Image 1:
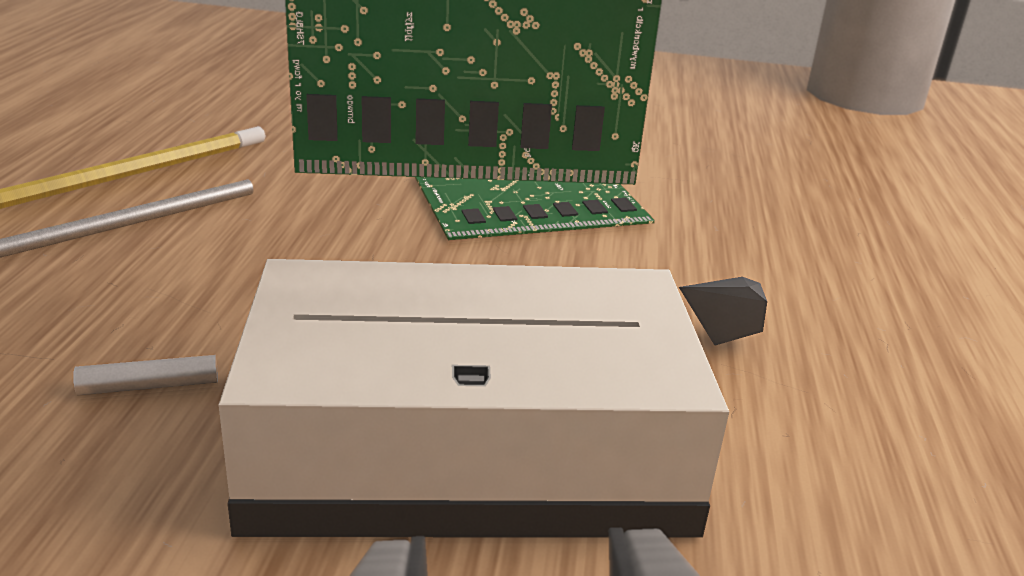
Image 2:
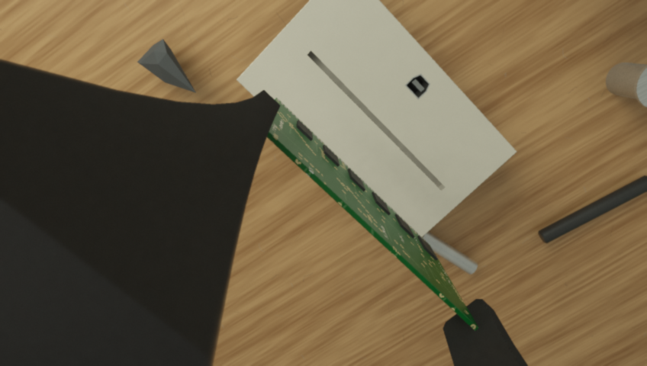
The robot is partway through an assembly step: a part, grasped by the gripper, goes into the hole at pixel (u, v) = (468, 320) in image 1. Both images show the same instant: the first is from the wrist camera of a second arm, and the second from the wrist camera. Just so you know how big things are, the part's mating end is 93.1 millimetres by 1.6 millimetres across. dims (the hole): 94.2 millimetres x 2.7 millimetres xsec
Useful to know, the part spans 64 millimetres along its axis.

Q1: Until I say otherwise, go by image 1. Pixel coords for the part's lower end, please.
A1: (467,178)

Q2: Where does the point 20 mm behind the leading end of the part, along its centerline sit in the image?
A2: (470,107)

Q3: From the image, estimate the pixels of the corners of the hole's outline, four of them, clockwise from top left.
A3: (298,314), (633,321), (635,327), (297,319)

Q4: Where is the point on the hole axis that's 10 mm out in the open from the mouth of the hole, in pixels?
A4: (470,289)

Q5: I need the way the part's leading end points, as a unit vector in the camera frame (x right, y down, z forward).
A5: [-0.07, 0.86, 0.51]

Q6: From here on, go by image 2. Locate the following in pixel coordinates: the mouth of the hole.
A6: (379,124)

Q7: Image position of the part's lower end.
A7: (355,176)

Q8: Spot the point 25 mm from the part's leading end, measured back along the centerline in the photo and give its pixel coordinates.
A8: (362,194)

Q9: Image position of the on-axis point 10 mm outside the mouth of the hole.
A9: (382,127)

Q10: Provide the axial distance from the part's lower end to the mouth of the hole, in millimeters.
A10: 33 mm

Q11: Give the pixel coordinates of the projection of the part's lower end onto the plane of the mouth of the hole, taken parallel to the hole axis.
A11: (349,157)

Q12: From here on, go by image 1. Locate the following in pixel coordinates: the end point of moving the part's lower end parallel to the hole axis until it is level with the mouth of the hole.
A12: (462,281)

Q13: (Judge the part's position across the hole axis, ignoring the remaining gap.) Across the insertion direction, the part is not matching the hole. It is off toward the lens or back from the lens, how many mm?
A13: Back from the lens, 22 mm.

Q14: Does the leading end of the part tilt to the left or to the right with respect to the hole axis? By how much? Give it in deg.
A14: 0.0°

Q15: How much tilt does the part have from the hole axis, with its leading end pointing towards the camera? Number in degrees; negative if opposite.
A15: 0.0

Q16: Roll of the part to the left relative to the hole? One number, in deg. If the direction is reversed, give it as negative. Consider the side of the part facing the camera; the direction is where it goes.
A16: 0.0

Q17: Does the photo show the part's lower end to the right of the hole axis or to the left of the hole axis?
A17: Left
